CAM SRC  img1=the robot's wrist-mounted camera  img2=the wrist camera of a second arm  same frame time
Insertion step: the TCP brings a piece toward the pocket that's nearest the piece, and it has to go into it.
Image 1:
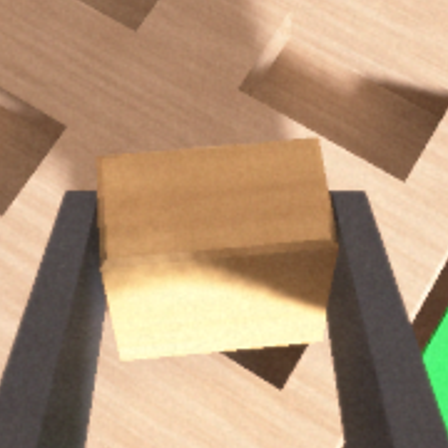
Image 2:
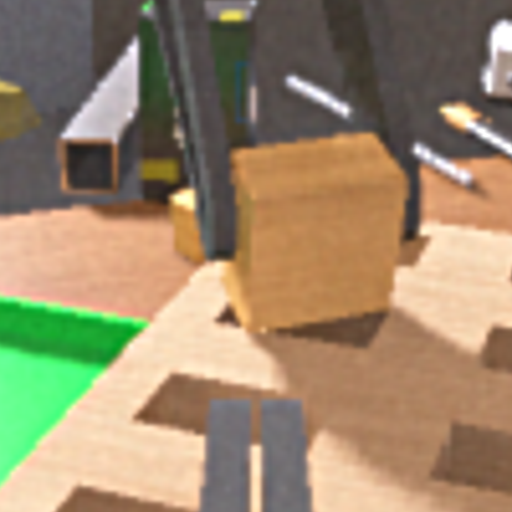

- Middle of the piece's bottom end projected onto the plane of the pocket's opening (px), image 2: (304, 308)
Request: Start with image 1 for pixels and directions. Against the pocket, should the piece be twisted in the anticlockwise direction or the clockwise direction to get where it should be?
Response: clockwise
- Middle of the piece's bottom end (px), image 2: (305, 298)
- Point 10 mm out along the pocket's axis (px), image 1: (223, 272)
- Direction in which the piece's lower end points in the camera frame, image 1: [0.01, 0.56, 0.83]
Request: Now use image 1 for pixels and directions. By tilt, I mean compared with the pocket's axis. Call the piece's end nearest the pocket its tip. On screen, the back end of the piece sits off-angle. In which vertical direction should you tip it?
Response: Down
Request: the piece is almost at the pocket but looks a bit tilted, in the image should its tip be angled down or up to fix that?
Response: its tip should be angled up.
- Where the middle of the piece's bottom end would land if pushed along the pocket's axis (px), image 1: (216, 304)
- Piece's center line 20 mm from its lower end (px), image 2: (311, 222)
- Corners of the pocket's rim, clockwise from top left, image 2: (243, 284), (391, 308), (367, 349), (211, 322)
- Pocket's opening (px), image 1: (224, 285)
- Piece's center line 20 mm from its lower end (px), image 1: (215, 246)
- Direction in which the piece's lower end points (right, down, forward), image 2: [-0.04, 0.78, 0.63]
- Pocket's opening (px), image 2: (302, 315)
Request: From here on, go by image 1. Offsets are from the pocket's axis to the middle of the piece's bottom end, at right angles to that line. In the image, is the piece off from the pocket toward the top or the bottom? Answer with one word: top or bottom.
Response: bottom
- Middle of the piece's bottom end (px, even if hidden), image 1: (216, 302)
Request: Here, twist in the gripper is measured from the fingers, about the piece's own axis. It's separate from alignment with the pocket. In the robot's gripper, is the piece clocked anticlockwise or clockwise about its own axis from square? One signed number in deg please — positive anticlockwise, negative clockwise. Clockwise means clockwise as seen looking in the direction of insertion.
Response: 6
